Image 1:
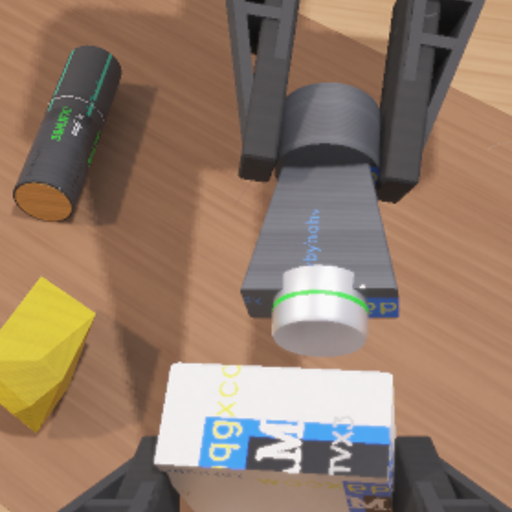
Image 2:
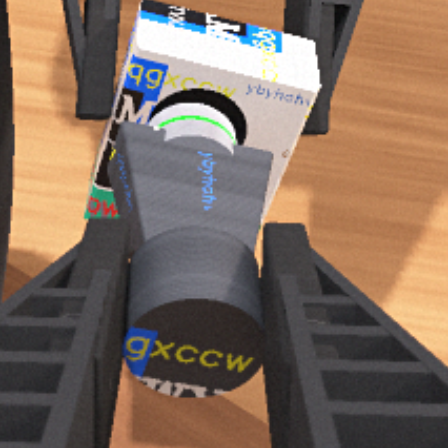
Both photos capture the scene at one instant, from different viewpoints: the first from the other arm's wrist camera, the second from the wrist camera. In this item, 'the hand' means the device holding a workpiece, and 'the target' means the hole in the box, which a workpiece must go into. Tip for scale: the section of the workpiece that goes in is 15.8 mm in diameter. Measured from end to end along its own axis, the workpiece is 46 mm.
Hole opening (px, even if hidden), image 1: [301, 401]
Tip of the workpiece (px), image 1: [319, 339]
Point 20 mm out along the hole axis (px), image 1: [312, 292]
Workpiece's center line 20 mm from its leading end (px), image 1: [324, 233]
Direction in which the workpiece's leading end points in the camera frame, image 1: [-0.06, 0.88, -0.48]
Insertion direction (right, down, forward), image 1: [-0.10, 0.87, -0.48]
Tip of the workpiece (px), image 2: [189, 138]
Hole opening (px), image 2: [197, 129]
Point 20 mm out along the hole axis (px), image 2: [195, 203]
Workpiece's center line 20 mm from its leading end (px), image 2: [191, 218]
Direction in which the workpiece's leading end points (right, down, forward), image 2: [-0.02, -0.53, 0.85]
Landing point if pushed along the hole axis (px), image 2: [190, 107]
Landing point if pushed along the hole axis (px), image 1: [314, 391]

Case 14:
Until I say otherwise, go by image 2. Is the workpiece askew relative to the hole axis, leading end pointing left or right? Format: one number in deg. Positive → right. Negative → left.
-2

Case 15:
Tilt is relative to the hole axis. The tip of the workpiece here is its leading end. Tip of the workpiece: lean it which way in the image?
Right

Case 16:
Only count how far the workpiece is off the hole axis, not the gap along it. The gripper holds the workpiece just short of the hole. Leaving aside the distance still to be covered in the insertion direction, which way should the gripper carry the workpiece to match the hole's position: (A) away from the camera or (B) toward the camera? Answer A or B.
A

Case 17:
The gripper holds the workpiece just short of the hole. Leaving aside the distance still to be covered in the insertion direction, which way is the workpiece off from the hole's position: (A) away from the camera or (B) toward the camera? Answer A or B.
B
